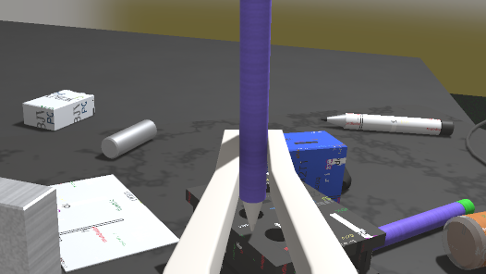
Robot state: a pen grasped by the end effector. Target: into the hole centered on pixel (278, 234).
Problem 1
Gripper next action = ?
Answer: Swing the pen's back end 3° to the right and 7° further from the camera, pivoting on its leading end. Move the pen 9.7 mm to the right and 1.0 mm further from the camera. Then push it straight in.
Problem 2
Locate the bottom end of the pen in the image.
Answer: (252, 230)
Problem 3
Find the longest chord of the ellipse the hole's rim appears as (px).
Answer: 27 px
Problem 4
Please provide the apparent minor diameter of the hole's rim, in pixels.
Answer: 13 px
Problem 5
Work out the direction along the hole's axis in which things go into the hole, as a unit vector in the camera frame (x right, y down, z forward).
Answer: [-0.06, 0.93, 0.36]
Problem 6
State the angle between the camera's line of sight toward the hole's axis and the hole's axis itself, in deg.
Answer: 61°
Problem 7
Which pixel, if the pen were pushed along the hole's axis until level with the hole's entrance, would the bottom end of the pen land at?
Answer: (252, 233)
